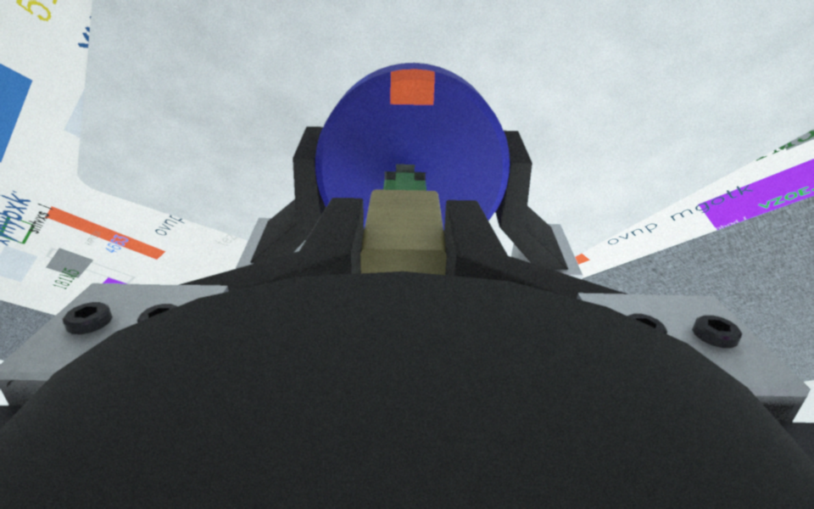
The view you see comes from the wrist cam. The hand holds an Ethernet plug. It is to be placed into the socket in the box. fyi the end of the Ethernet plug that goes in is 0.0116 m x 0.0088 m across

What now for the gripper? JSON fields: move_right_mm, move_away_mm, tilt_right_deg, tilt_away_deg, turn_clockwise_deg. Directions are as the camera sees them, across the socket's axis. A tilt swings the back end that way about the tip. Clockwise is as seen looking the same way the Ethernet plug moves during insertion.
{"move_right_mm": 0.0, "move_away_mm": 0.0, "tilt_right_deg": 0, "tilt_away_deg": 0, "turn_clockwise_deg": 0}
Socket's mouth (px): (405, 183)
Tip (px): (404, 191)
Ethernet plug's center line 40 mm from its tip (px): (403, 258)
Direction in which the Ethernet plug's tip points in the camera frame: [0.01, -0.48, 0.88]
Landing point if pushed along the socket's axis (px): (405, 183)
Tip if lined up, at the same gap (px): (404, 191)
